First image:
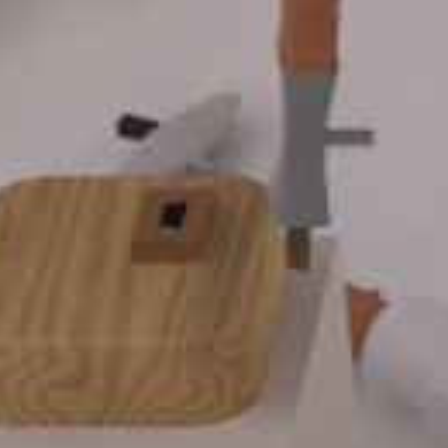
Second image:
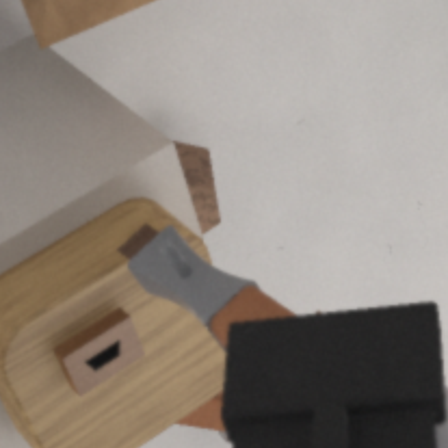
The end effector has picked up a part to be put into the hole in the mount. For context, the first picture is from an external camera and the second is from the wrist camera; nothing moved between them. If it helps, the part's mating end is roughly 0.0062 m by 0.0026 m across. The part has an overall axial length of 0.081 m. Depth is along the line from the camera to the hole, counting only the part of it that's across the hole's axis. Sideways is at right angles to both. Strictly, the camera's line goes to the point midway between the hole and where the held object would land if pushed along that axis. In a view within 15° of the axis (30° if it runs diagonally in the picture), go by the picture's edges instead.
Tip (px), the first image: [296, 259]
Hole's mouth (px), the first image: [173, 214]
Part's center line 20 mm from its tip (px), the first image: [303, 124]
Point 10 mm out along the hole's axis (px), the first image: [165, 147]
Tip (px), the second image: [135, 241]
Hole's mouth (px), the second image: [105, 357]
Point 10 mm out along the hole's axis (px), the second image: [137, 389]
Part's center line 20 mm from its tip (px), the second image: [202, 290]
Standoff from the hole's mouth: 0.4 mm
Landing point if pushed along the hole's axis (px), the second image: [133, 240]
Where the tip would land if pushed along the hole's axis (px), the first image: [296, 261]
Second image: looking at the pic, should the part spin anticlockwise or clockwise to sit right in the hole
clockwise
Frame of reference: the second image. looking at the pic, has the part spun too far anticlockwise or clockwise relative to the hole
anticlockwise
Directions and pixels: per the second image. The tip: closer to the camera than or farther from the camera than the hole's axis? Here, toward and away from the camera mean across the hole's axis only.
Closer
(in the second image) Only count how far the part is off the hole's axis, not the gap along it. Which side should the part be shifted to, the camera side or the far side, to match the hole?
The far side, 12.9 mm.
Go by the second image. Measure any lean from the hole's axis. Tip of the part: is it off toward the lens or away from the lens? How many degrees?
Away from the lens, 7.5°
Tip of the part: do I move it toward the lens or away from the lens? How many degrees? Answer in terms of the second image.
Toward the lens, 7.5°
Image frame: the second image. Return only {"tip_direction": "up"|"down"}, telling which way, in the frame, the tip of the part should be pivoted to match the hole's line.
{"tip_direction": "up"}
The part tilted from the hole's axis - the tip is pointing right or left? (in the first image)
Left
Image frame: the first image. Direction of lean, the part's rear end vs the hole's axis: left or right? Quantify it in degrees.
7.7° right
